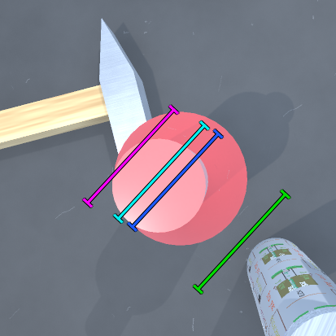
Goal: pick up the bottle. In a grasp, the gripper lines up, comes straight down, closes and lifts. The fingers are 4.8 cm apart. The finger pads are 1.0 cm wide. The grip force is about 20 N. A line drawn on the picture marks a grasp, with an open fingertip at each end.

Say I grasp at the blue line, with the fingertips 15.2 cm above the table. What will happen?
It's held firmly, and lifts cleanly.
